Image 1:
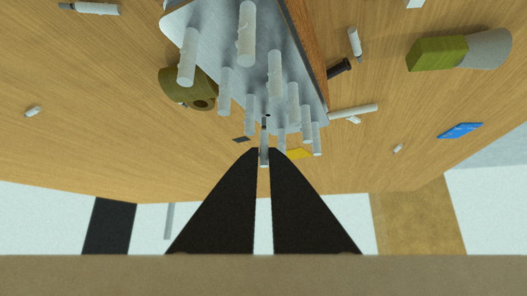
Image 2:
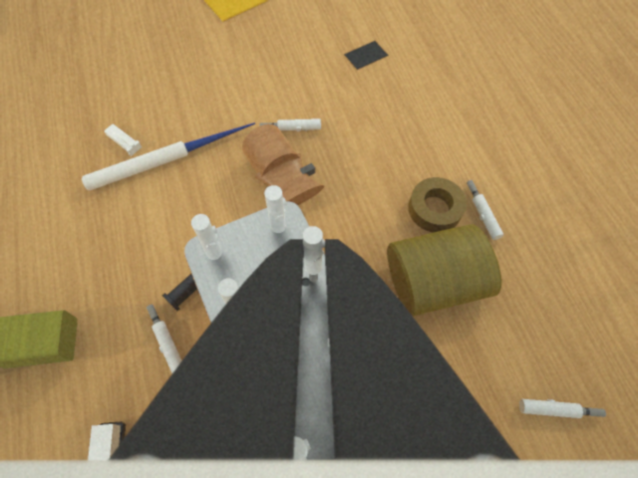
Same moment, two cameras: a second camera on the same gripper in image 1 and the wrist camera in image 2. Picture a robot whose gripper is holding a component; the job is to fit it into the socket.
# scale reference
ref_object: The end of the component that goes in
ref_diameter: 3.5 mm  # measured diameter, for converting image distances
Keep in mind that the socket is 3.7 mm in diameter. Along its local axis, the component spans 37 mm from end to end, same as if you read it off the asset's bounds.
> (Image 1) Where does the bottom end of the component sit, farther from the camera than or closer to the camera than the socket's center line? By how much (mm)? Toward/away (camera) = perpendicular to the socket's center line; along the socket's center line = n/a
0.9 mm farther
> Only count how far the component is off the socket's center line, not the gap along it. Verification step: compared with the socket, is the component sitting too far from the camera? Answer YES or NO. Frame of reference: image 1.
YES
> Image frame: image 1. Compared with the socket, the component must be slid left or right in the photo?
Right
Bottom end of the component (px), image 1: (263, 117)
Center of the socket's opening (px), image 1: (267, 115)
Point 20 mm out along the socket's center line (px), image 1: (268, 140)
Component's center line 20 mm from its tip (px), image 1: (264, 143)
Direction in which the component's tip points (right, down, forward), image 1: [-0.01, -0.93, 0.36]
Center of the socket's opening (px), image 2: (305, 281)
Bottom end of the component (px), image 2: (313, 278)
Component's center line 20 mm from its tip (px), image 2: (313, 257)
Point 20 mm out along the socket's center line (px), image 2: (304, 261)
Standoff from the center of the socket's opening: 1.6 mm
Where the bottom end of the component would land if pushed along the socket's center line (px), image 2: (313, 279)
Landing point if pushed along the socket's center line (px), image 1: (263, 115)
